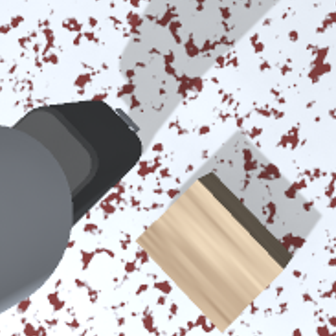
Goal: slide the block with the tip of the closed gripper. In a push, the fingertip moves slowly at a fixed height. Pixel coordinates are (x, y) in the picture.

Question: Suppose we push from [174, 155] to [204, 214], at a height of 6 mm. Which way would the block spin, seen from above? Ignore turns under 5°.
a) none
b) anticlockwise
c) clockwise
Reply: a

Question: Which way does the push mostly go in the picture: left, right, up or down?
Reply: down
